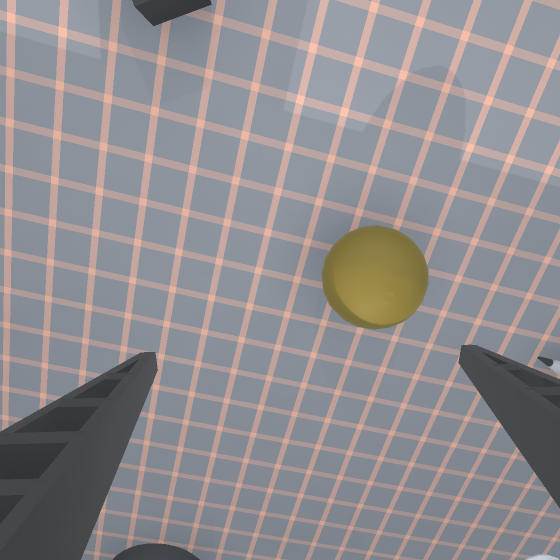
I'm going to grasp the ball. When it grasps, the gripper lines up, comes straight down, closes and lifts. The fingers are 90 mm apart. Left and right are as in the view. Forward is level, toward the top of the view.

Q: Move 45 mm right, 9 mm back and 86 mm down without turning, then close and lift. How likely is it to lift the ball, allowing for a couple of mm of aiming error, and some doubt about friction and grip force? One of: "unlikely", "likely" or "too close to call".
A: too close to call

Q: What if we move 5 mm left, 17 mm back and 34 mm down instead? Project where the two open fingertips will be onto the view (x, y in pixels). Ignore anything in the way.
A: [172, 352] and [398, 346]

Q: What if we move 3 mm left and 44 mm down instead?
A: [179, 303] and [400, 298]
